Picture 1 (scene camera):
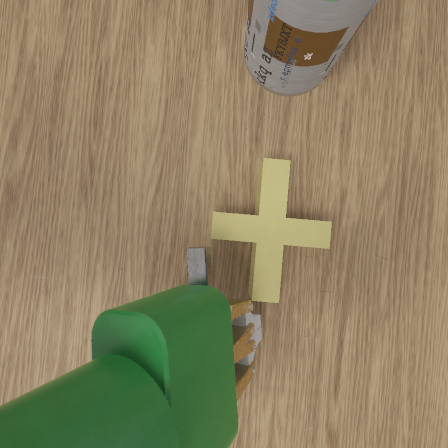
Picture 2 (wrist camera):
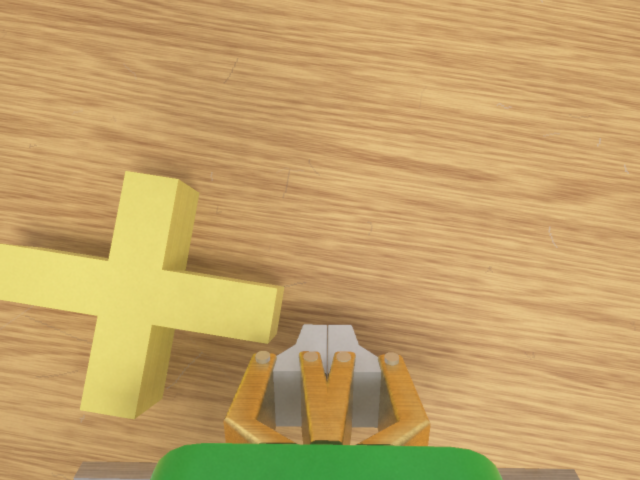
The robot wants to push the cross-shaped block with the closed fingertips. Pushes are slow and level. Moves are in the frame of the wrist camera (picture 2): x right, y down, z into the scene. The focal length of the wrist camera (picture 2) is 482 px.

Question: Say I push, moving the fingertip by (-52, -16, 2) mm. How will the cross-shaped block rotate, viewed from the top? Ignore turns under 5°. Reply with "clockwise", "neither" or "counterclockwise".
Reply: neither

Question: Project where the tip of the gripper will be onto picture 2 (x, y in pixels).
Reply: (185, 306)

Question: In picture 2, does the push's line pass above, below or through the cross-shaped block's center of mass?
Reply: Through it
